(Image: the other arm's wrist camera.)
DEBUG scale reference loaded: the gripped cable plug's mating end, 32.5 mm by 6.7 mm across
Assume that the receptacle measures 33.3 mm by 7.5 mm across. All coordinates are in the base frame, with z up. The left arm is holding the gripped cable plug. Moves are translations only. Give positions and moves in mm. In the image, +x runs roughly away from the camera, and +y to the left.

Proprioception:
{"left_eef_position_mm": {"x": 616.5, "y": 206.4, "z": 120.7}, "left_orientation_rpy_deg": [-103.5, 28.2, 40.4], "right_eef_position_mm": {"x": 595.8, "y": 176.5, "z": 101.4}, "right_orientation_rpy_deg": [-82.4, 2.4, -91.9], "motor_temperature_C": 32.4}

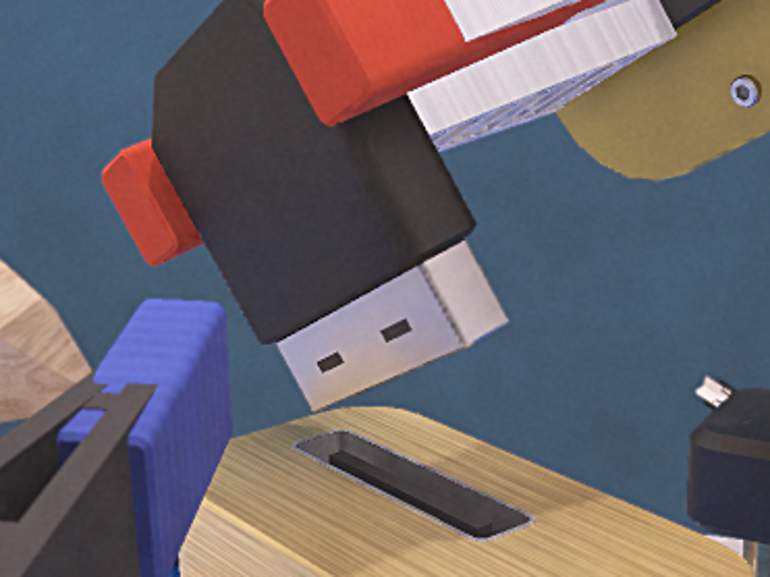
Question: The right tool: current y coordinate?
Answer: 176.5
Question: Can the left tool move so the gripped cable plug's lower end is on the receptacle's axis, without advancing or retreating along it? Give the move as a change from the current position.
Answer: {"x": 0.1, "y": 0.2, "z": 0.0}
